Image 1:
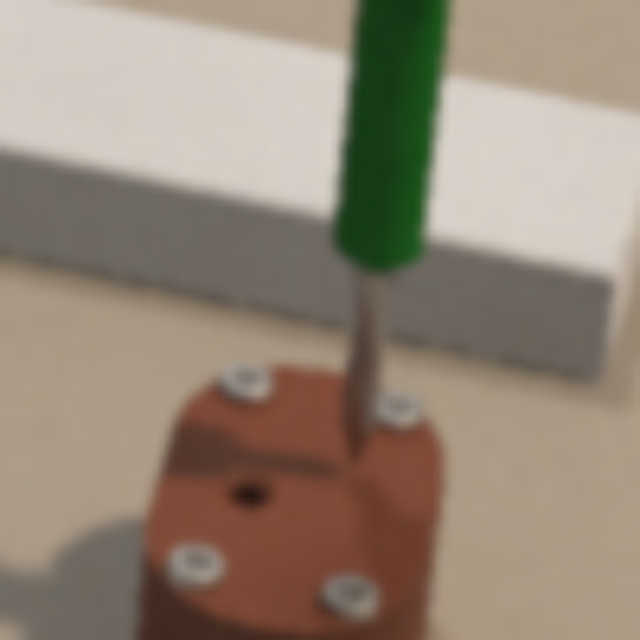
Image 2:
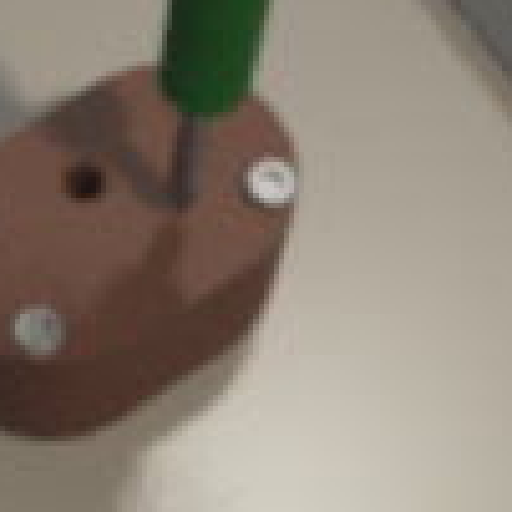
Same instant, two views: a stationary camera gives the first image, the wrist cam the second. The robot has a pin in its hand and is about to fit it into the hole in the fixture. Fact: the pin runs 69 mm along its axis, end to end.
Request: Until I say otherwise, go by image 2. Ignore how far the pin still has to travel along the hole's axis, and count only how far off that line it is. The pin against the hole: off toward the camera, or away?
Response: toward the camera
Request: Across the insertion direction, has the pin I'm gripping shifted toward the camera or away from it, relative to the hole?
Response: It has shifted toward the camera.
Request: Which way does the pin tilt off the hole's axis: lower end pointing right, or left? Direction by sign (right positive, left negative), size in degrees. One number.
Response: 0
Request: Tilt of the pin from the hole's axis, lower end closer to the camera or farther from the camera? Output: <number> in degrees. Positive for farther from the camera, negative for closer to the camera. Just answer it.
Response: 0
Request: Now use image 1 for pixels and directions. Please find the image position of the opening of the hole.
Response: (248, 490)
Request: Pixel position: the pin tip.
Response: (354, 464)
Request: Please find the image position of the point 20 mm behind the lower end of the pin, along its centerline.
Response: (373, 282)
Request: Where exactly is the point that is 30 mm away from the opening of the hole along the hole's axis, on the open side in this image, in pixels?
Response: (274, 213)
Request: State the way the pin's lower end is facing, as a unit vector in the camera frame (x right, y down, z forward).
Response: [0.00, 0.88, 0.47]
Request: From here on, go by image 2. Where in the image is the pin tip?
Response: (180, 212)
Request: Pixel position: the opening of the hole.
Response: (83, 179)
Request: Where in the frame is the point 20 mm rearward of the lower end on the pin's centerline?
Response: (200, 102)
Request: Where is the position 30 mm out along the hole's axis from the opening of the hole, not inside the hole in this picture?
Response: (100, 2)
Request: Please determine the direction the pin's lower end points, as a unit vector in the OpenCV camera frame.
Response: [0.00, 0.32, 0.95]
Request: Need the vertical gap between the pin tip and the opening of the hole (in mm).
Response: 1
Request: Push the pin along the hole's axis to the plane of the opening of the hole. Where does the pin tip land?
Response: (179, 218)
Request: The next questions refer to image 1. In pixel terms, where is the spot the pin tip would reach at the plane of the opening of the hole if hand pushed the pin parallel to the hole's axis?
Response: (353, 473)
